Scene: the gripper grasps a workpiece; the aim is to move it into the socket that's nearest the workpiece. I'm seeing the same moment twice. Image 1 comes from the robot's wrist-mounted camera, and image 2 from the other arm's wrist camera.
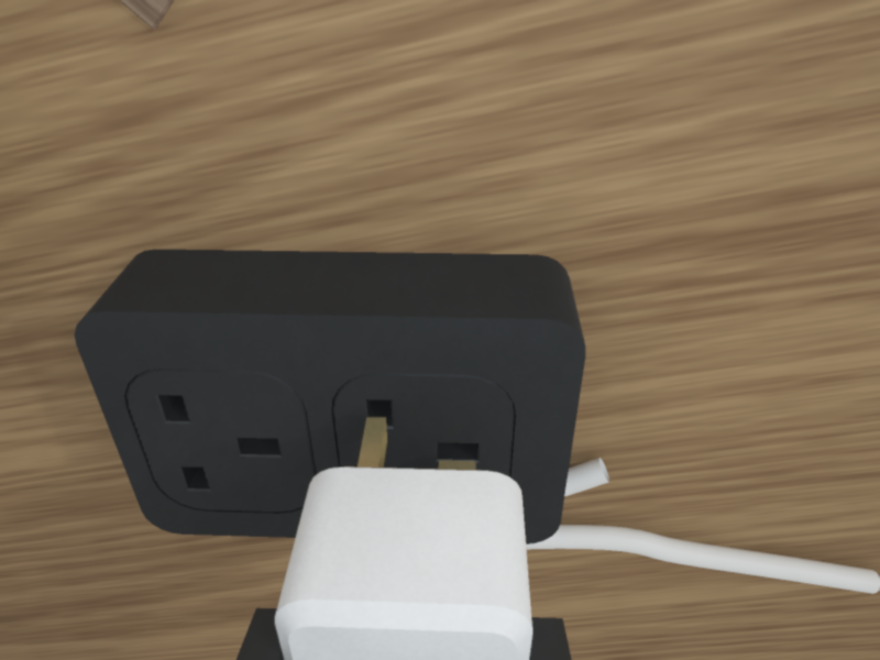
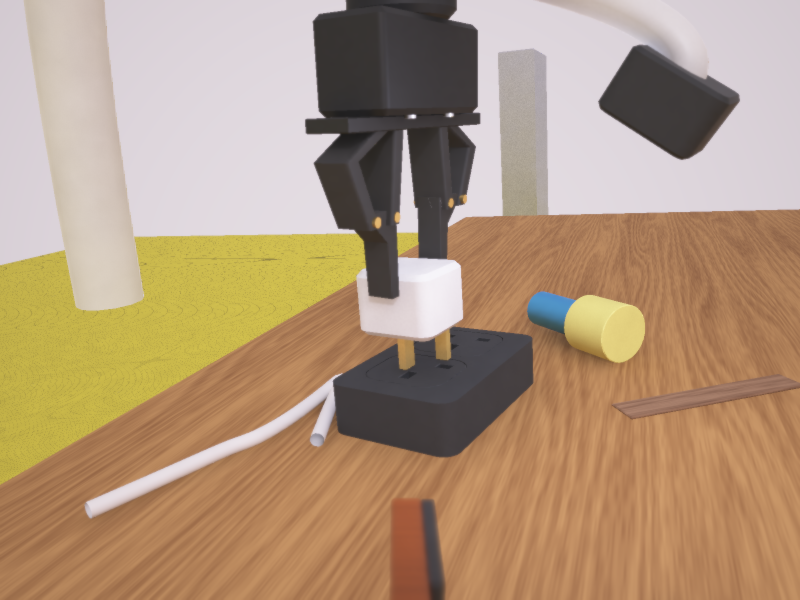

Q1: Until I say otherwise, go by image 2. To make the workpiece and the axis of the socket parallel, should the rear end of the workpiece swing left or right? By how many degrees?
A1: 0 degrees
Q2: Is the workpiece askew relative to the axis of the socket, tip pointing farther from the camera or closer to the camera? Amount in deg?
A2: 0 degrees
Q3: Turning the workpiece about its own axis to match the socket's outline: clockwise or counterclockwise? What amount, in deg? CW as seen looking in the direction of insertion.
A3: 0 degrees
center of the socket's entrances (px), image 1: (424, 451)
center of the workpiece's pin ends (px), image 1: (423, 464)
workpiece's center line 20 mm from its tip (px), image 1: (417, 539)
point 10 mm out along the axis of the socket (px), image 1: (421, 485)
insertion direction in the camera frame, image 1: [0.04, -0.57, 0.82]
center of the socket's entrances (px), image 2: (416, 369)
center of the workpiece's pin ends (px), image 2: (415, 362)
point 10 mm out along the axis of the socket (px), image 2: (414, 350)
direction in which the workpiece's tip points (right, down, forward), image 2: [0.07, 0.97, 0.25]
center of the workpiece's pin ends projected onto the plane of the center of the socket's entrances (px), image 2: (415, 369)
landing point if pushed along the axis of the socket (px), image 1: (424, 452)
